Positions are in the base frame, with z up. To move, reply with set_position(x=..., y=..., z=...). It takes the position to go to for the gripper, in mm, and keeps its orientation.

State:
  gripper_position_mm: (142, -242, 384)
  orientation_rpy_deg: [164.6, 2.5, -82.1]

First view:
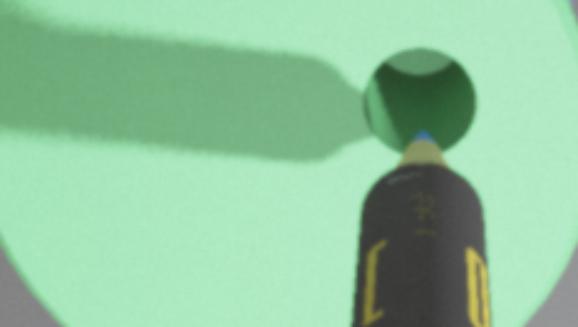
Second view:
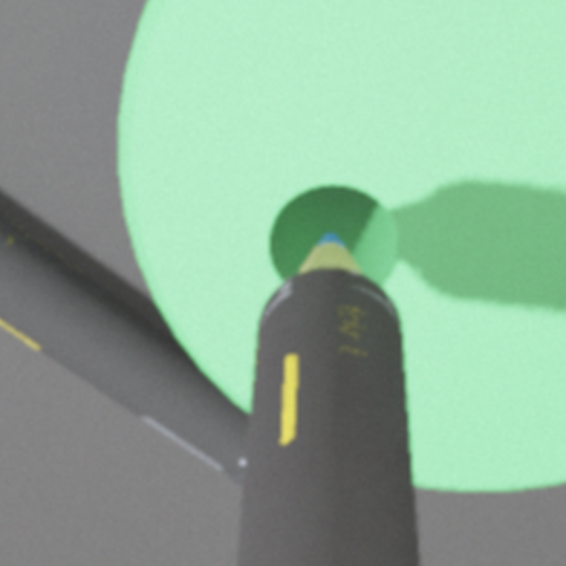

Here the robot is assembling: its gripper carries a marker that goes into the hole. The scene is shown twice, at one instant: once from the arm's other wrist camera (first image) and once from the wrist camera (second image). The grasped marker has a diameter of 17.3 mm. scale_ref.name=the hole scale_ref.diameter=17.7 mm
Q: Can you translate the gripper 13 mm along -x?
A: set_position(x=129, y=-242, z=384)
